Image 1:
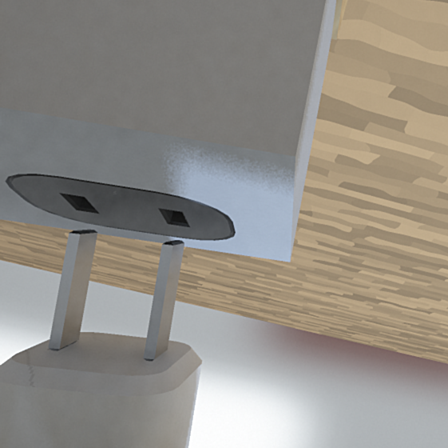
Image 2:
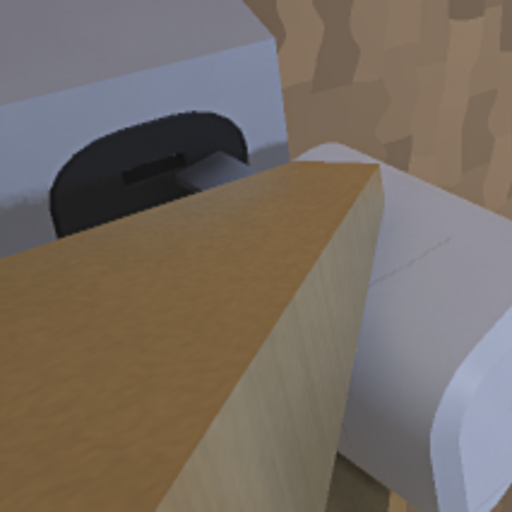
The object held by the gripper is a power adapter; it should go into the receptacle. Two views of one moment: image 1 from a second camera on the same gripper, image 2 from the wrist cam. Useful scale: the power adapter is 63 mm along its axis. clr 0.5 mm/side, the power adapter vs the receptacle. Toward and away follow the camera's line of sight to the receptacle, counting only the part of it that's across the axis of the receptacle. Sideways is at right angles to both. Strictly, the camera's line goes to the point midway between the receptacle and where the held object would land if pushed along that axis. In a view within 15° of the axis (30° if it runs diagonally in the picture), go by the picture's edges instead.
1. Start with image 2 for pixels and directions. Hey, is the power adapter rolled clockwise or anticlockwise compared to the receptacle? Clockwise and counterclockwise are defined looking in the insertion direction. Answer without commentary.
anticlockwise

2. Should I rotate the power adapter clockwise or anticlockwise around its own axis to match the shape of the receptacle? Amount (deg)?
3° clockwise

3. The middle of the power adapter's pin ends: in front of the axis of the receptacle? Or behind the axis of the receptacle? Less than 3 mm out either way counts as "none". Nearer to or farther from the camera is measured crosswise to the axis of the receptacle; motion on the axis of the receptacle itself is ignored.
none

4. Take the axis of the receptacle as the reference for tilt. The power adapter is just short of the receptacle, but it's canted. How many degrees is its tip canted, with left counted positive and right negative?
+17°

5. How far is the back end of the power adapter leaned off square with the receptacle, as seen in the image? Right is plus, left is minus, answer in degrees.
17°

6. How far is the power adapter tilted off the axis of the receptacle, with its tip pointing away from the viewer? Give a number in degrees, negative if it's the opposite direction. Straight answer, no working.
-1

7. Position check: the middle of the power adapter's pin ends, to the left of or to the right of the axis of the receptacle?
right

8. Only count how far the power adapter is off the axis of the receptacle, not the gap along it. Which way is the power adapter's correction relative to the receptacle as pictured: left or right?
Left
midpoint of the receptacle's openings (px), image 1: [128, 211]
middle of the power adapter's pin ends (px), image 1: [129, 235]
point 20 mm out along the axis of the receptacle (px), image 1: [83, 362]
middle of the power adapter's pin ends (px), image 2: [206, 199]
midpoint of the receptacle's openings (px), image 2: [162, 205]
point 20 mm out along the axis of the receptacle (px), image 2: [194, 285]
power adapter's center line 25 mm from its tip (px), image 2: [313, 260]
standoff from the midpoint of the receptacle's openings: 2.2 mm
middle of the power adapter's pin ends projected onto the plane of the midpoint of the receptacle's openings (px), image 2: [202, 192]
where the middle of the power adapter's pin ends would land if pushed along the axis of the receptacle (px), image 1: [133, 220]
